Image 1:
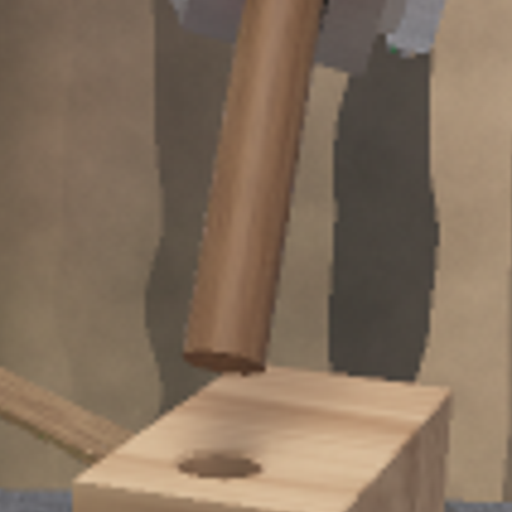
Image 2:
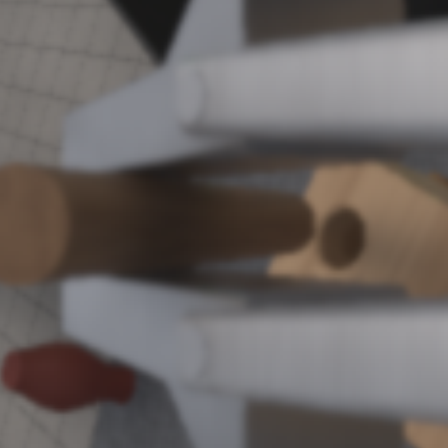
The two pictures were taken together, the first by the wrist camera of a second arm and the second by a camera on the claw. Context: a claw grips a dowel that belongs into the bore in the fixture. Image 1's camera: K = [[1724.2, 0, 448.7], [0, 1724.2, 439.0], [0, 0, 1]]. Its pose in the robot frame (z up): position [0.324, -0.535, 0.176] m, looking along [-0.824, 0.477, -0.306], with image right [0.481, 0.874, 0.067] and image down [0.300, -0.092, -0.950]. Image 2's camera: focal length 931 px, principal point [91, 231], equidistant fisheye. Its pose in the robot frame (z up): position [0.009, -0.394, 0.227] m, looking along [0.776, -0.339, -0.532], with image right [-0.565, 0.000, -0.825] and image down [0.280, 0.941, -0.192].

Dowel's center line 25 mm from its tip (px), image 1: [252, 190]

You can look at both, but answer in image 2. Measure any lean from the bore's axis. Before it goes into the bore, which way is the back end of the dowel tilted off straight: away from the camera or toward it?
The back end is tilted 30.8° toward the camera.
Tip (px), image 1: [223, 363]
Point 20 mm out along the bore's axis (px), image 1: [224, 322]
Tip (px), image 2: [285, 223]
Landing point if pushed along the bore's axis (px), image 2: [338, 238]
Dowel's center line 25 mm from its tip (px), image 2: [239, 223]
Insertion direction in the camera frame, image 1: [-0.07, 0.95, 0.31]
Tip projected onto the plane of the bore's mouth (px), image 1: [220, 463]

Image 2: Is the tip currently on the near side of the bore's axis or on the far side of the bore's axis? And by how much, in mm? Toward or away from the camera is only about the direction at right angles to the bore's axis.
0.1 mm to the far side
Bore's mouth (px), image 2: [339, 238]
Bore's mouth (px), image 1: [220, 463]
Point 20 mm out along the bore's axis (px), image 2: [263, 216]

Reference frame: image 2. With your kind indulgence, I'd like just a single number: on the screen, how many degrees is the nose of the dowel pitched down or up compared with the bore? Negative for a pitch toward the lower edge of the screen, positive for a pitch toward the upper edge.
+4.4°

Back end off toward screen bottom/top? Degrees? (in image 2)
Toward screen bottom, 4.4°
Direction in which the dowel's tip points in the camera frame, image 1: [-0.13, 0.97, -0.23]

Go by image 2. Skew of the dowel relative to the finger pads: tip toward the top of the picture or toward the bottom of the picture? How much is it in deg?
0.0 deg

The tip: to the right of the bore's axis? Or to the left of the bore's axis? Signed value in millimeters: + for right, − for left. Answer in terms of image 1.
0.0
